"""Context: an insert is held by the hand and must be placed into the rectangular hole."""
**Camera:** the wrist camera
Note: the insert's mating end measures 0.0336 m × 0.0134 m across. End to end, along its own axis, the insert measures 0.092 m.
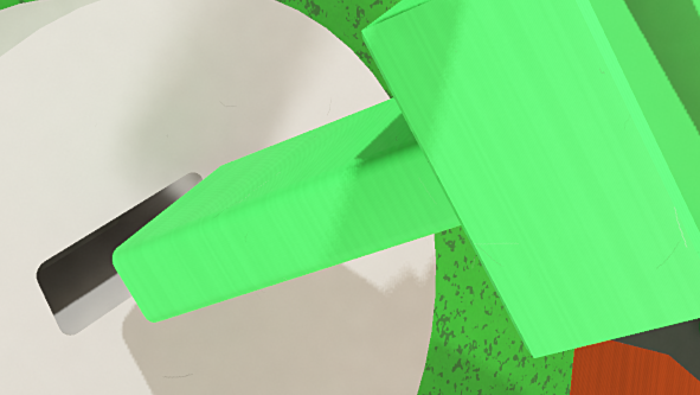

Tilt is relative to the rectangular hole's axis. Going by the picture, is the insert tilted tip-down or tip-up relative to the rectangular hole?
tip-down

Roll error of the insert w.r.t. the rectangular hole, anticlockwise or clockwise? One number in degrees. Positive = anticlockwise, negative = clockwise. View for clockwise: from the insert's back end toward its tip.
0.0

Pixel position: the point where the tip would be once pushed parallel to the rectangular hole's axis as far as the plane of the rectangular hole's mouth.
(153, 235)

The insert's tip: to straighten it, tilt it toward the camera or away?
Away, by 7.1°.

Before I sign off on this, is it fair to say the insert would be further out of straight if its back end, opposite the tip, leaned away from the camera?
Yes

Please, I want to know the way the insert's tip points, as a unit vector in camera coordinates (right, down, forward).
[-0.84, 0.32, 0.44]

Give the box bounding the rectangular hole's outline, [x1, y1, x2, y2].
[31, 167, 224, 341]

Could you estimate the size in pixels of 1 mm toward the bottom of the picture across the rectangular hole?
6.0

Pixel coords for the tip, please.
(187, 240)

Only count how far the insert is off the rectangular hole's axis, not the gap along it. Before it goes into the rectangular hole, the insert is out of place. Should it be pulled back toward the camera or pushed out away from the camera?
Pulled back

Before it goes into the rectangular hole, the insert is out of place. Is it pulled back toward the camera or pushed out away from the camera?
Pushed out

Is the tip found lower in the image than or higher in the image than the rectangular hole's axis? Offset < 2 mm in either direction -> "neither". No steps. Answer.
Higher

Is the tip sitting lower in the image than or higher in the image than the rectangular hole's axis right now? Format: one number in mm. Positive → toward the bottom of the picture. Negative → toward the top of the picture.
-2.9

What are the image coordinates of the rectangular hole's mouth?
(135, 249)

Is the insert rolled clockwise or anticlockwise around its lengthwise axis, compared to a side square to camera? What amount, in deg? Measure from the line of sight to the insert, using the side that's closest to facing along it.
Anticlockwise, 15.6°

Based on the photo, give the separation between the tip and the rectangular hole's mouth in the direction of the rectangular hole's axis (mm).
10.0 mm

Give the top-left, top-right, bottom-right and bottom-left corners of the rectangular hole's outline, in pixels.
(31, 269), (197, 167), (224, 233), (65, 341)

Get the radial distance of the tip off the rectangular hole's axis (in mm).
4.2 mm
